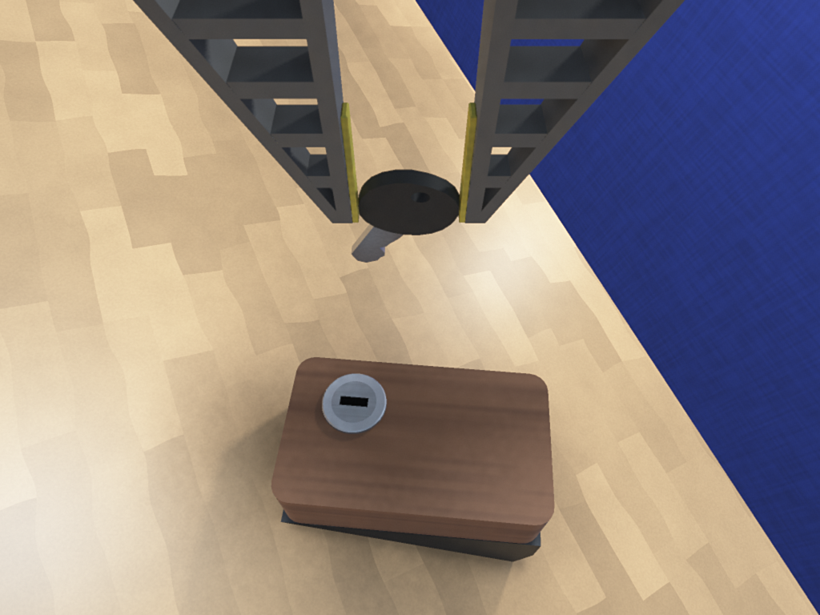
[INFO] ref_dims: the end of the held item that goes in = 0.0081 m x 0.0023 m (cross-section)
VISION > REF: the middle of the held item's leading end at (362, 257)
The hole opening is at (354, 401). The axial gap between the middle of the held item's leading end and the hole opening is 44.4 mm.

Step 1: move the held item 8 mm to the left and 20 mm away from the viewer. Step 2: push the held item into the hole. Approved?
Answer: Not yet. That move goes the wrong way. Swing the held item's rear end 21° to the left and 19° away from the viewer, pivoting on its leading end. Turn it 5° clockwise, as seen from its rear end. Move the held item 8 mm to the left and 20 mm toward the viewer. Then slide it straight in.
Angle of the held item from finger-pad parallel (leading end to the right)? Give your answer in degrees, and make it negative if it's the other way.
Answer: -24
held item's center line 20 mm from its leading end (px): (390, 226)
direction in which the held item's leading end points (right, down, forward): [-0.40, 0.30, 0.87]
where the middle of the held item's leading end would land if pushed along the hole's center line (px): (371, 343)
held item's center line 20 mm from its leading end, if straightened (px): (356, 204)
